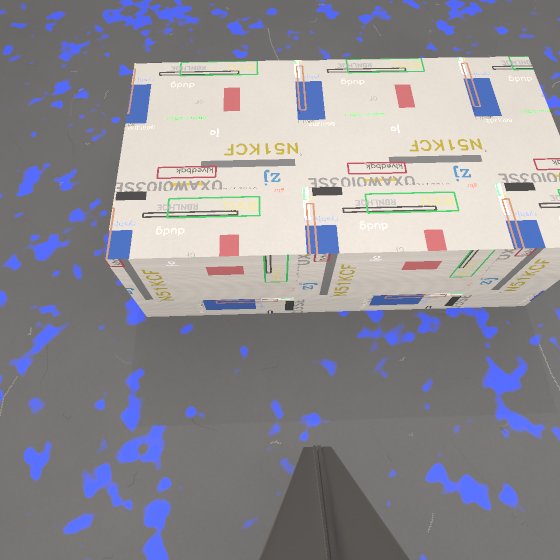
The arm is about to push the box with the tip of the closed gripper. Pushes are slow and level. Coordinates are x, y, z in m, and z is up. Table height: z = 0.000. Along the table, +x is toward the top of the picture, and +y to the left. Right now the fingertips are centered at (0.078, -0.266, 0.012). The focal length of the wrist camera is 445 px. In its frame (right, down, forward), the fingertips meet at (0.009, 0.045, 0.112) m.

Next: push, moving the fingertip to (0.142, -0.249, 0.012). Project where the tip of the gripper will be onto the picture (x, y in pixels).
(255, 241)

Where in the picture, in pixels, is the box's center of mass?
(335, 188)

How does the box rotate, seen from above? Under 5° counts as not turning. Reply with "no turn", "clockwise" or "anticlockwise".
clockwise
